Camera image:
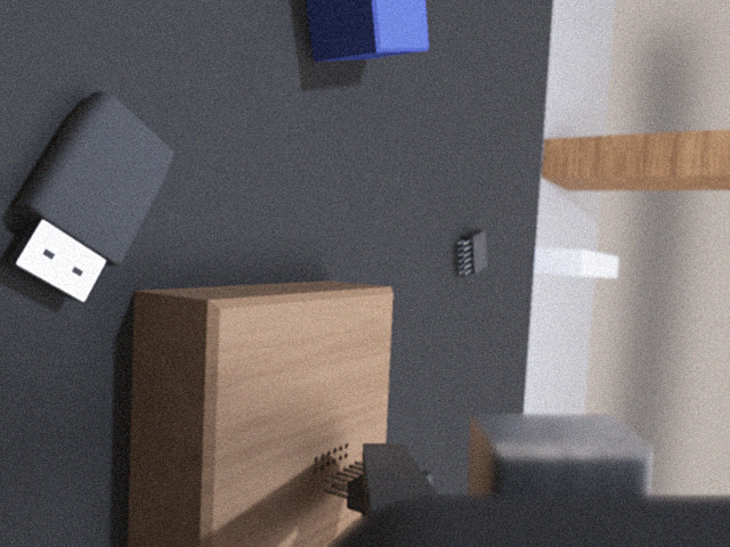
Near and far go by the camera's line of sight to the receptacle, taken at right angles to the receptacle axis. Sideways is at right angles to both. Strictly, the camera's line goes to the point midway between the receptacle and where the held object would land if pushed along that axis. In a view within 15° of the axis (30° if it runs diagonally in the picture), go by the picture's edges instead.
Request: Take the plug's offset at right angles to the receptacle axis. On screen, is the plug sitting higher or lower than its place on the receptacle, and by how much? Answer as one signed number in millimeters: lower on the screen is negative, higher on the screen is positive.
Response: -3 mm
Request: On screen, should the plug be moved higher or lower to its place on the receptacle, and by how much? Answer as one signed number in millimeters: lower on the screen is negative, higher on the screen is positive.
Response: +3 mm
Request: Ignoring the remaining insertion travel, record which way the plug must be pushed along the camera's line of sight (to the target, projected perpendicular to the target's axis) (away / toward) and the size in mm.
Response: Toward, 2 mm
